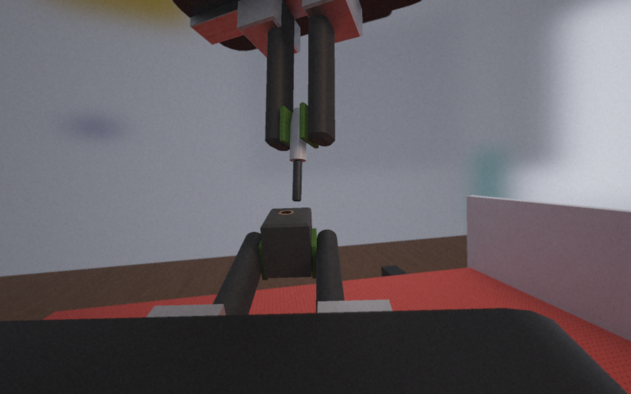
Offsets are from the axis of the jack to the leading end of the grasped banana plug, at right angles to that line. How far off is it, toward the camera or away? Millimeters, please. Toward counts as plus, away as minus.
+2.5 mm
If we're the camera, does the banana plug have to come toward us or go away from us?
away from us
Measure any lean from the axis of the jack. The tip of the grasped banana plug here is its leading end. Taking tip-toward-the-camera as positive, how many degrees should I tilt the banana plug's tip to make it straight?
-19 degrees
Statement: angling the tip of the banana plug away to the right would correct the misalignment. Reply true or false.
true
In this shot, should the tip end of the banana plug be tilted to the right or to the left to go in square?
It should be tilted to the right.
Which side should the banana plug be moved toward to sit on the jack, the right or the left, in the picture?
left
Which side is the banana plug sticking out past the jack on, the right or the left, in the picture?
right
